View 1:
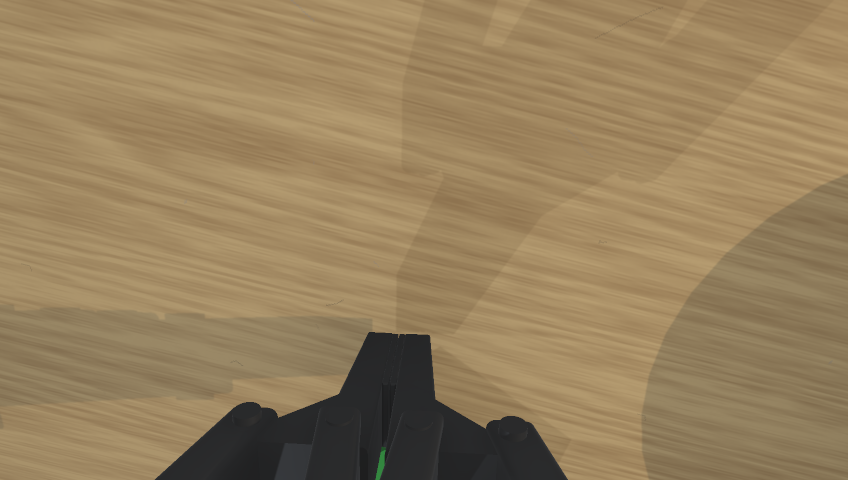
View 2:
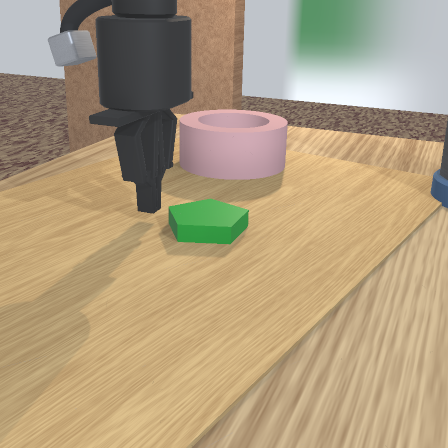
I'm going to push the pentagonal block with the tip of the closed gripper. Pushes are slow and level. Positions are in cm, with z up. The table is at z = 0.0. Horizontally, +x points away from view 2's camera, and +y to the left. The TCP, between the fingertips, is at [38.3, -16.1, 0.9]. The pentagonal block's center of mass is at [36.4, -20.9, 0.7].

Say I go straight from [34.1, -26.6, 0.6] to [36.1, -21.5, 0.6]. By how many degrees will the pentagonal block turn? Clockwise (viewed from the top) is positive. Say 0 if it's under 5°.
0
